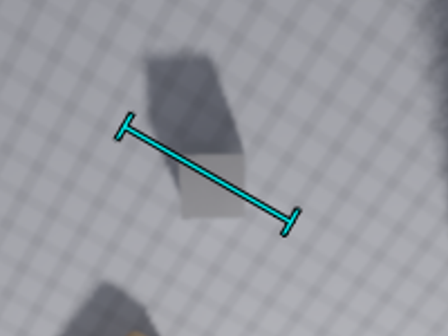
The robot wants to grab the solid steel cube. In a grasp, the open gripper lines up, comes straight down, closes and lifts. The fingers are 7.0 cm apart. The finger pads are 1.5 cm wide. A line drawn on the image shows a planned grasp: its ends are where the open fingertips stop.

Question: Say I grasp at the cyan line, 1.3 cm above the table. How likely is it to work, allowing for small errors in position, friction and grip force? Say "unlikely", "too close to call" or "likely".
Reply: likely
